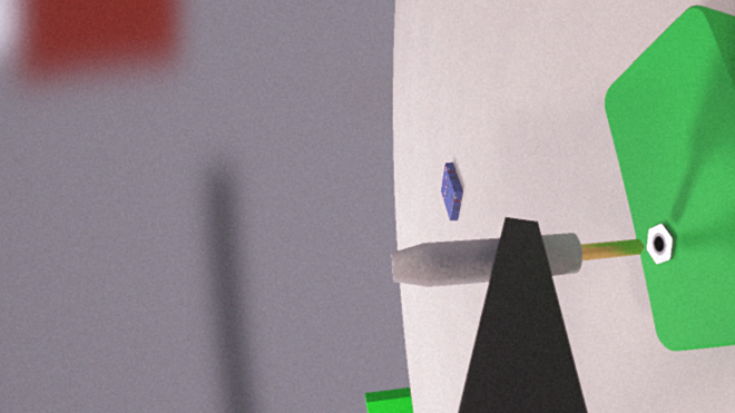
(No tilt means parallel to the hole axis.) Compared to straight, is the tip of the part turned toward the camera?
Yes

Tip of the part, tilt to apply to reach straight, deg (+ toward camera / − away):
-5°
